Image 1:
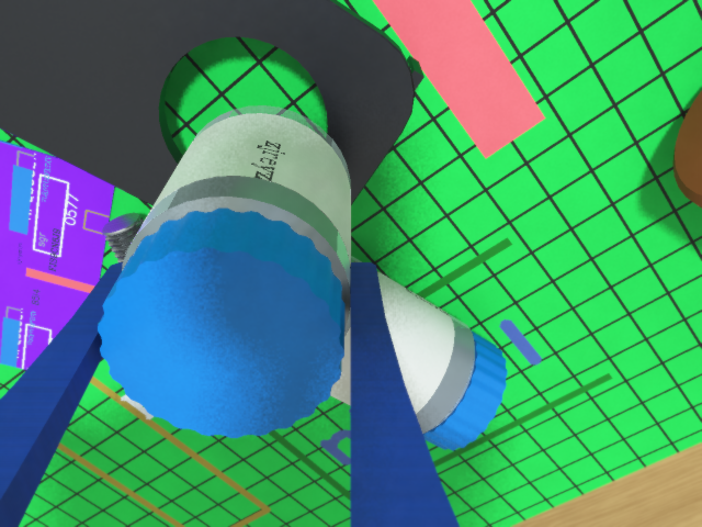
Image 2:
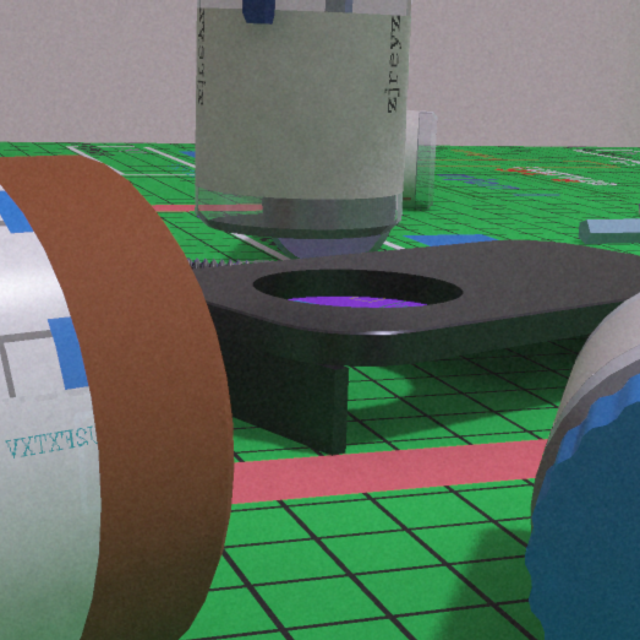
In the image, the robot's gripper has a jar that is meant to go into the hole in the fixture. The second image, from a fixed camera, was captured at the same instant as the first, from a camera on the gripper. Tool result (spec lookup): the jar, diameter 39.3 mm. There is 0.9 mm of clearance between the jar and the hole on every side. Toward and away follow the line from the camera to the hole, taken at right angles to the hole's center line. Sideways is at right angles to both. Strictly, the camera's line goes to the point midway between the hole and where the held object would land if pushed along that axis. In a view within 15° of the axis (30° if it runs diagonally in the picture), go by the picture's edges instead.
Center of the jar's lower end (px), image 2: (298, 225)
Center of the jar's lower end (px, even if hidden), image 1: (267, 184)

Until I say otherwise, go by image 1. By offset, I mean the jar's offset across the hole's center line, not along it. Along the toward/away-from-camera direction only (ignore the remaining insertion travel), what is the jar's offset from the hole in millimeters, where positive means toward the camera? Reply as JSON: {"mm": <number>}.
{"mm": -7.2}
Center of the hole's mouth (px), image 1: (243, 124)

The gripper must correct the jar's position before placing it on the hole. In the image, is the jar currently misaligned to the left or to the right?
To the right

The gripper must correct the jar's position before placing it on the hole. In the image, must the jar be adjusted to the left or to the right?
To the left
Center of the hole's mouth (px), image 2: (357, 286)
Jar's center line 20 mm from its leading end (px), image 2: (301, 118)
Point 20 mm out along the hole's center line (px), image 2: (362, 183)
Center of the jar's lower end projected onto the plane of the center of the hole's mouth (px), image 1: (273, 164)

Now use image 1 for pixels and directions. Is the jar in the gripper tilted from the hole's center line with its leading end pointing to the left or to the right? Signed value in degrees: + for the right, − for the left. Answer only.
0
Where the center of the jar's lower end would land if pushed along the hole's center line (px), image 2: (296, 287)
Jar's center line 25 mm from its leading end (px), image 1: (253, 236)

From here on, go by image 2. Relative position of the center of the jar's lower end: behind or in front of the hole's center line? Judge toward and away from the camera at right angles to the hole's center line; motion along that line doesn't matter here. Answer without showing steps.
In front

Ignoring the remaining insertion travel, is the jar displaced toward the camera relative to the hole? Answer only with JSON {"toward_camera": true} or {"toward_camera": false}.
{"toward_camera": true}
